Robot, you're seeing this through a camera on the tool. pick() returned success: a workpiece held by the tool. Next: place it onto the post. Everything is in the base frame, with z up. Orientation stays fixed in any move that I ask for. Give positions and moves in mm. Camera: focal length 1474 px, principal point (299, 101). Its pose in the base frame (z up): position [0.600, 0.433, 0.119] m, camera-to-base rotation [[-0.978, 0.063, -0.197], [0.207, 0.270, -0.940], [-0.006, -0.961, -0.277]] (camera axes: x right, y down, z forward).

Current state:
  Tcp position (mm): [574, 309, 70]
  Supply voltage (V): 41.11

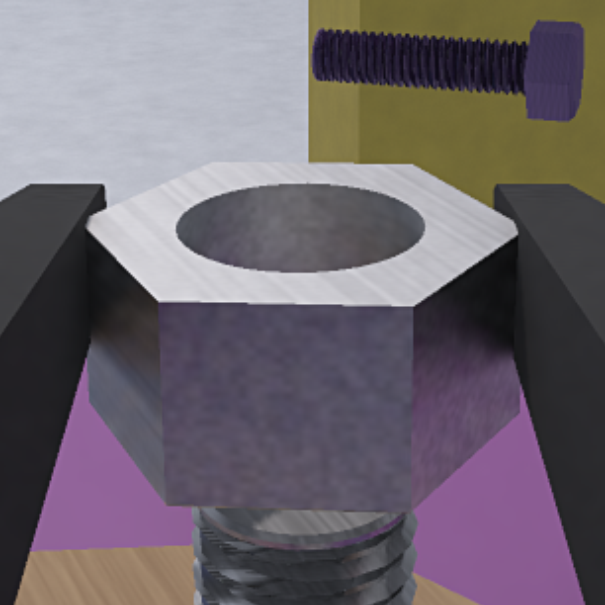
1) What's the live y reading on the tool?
309
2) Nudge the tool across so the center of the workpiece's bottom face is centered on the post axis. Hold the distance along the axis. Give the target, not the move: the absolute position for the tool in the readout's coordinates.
[574, 309, 70]
